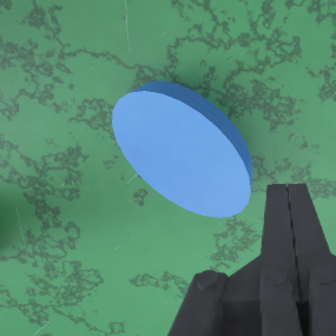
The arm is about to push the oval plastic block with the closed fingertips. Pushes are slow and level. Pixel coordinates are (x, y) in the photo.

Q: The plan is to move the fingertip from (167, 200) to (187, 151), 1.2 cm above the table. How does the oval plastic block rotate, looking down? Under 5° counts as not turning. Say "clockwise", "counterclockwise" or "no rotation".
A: no rotation

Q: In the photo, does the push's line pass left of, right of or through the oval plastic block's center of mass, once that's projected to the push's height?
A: Through it

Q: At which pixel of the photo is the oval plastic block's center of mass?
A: (189, 149)

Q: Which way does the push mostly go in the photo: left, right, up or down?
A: up
